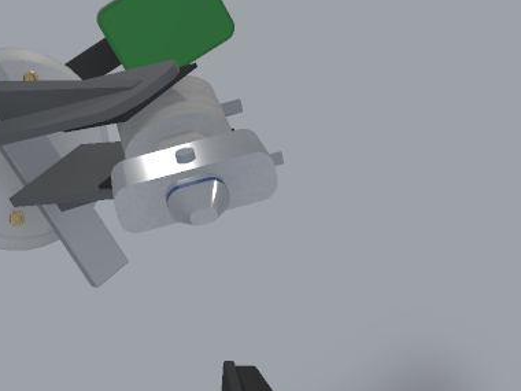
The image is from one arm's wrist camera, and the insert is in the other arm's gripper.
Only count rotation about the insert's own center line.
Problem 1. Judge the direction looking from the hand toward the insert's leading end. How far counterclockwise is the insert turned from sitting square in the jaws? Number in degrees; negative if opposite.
16
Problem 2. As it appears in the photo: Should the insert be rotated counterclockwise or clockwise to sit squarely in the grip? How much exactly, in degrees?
16° counterclockwise
